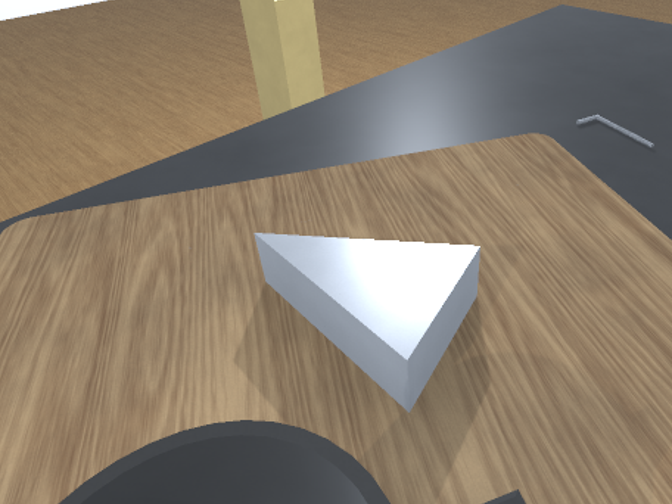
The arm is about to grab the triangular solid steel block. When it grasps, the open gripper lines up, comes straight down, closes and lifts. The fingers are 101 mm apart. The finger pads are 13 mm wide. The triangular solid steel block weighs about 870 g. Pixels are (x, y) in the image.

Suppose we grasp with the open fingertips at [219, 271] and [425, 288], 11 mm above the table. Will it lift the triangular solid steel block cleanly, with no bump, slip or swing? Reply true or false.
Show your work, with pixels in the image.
Way in: a finger hits the triangular solid steel block at [443, 266].
Answer: false
